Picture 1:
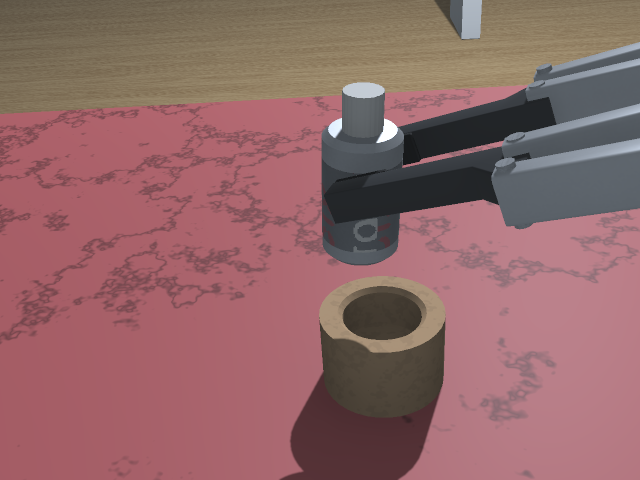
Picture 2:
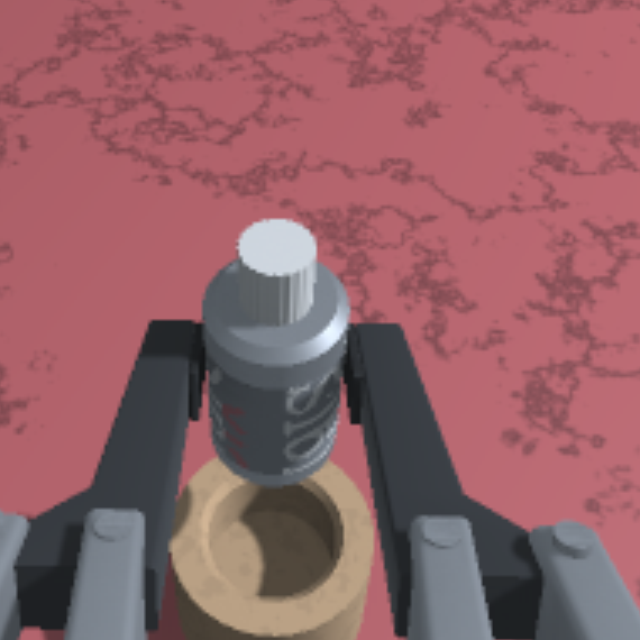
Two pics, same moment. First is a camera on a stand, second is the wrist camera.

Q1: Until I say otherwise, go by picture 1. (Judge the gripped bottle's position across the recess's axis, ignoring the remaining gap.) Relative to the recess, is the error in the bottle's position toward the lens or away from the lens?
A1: Away from the lens

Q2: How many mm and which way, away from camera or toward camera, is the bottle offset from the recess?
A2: 2.2 mm away from the camera.

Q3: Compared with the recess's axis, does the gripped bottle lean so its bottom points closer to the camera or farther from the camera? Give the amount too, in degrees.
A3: Farther, 1°

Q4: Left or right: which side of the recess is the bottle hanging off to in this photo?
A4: left

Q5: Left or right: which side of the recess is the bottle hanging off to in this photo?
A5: left

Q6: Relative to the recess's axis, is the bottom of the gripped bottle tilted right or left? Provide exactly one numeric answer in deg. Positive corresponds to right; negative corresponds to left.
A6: -3

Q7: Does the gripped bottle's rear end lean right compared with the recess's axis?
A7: Yes

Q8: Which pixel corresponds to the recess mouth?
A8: (381, 311)

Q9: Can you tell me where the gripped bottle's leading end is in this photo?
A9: (360, 247)

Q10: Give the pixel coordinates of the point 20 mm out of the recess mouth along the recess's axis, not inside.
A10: (380, 261)

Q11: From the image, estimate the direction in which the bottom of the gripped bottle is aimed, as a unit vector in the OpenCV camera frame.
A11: [0.01, 0.84, 0.54]

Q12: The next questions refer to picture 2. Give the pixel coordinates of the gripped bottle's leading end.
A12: (273, 433)

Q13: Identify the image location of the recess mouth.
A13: (271, 530)

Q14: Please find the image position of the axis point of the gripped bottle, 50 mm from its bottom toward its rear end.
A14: (276, 261)

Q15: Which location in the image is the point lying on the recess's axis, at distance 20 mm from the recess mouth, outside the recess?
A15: (273, 477)

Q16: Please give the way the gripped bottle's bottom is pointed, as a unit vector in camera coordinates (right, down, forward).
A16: [0.01, 0.73, 0.69]

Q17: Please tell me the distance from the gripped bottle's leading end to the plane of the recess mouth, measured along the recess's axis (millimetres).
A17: 24.2 mm

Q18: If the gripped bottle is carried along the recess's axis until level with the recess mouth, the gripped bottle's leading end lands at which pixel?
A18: (271, 500)

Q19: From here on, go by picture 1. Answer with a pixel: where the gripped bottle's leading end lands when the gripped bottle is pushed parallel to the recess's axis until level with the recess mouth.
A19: (362, 308)

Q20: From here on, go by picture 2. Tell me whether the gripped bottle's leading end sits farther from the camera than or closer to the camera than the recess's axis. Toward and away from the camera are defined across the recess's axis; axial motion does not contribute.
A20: Farther

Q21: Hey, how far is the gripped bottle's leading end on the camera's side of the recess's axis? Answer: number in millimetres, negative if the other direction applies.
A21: -6.8
